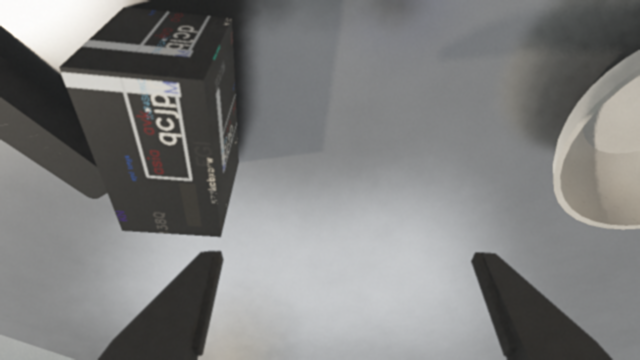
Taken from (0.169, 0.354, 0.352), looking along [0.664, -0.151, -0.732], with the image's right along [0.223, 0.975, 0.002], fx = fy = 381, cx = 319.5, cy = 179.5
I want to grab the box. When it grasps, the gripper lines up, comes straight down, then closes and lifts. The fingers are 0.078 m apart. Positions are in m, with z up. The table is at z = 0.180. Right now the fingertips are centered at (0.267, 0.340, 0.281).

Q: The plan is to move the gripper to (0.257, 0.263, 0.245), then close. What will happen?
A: The fingers miss it, and close on air.

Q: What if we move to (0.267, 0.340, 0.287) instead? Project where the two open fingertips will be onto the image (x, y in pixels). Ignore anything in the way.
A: (219, 272) and (478, 273)

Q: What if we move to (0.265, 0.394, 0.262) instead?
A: (386, 181) and (626, 182)

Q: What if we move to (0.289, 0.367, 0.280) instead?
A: (321, 280) and (547, 281)

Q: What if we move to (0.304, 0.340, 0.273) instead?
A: (261, 294) and (460, 295)
